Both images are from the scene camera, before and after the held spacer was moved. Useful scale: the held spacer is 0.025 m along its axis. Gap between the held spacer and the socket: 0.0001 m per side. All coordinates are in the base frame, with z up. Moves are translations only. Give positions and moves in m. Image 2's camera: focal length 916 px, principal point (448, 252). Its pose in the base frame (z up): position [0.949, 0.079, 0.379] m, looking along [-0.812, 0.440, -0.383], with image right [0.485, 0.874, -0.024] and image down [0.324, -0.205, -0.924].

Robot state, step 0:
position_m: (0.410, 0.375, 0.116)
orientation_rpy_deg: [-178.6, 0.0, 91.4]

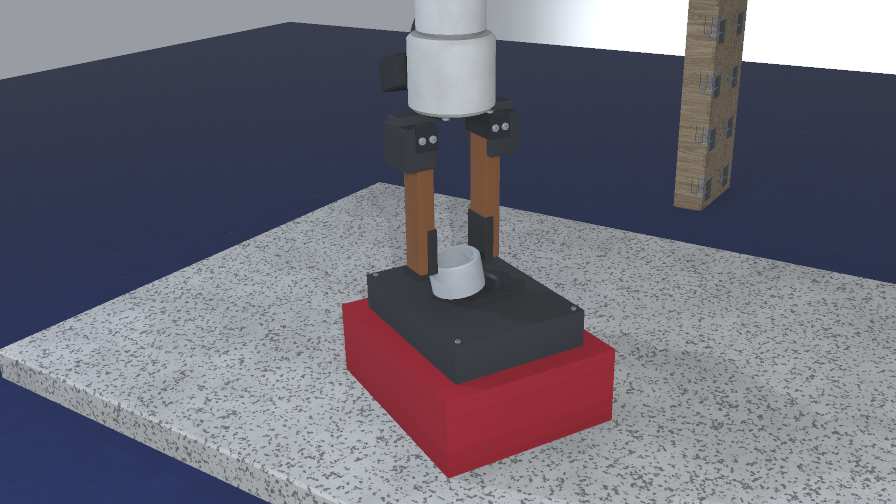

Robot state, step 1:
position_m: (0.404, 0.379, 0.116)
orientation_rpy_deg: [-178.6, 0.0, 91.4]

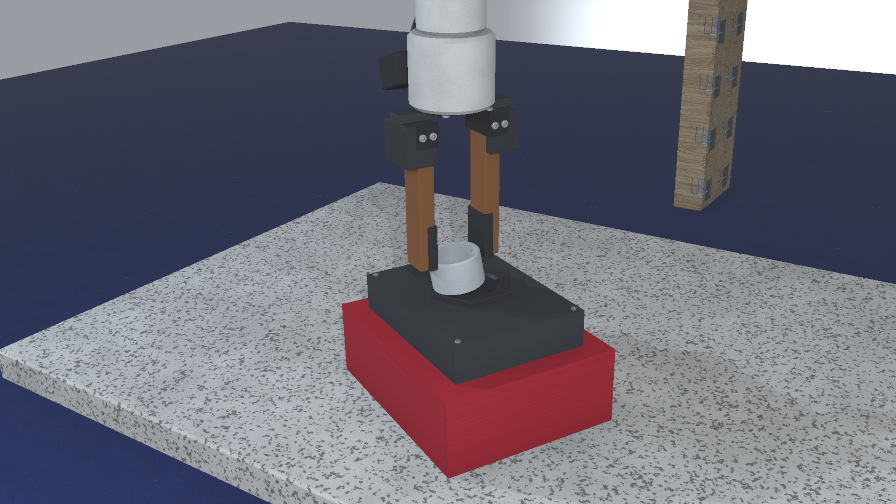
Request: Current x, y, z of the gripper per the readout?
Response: (0.404, 0.379, 0.116)
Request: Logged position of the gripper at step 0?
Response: (0.410, 0.375, 0.116)
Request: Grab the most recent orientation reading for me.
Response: [-178.6, 0.0, 91.4]
